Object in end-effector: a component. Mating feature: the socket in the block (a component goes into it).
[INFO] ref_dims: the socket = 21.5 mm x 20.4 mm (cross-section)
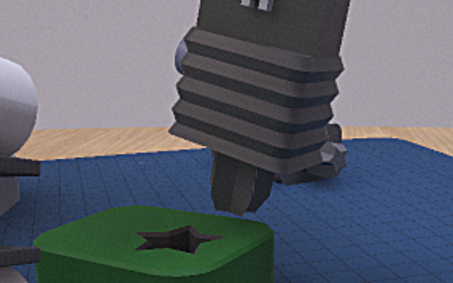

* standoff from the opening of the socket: 3.6 mm
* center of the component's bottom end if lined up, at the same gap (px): (175, 225)
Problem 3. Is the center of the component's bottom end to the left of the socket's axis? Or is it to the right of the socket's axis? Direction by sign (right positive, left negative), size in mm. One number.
15.0
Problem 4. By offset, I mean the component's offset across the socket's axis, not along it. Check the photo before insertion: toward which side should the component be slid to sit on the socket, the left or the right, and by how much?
The left, 15.0 mm
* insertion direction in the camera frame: [0.04, 0.96, 0.26]
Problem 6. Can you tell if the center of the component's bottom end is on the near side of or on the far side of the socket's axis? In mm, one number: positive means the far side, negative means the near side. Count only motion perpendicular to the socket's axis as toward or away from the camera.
14.7
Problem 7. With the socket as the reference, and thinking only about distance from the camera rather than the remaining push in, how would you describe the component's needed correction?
Closer to the camera
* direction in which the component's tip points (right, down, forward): [-0.16, 0.92, 0.37]
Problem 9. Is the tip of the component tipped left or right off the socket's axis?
left
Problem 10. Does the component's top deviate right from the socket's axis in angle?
yes
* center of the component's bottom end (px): (233, 208)
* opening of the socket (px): (176, 239)
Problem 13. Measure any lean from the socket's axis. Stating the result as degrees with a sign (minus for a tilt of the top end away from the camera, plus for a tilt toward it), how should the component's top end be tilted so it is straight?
-6°
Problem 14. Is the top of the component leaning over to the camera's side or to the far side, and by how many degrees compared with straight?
To the camera's side, 6 degrees.
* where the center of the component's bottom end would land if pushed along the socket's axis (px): (233, 221)
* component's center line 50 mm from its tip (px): (269, 24)
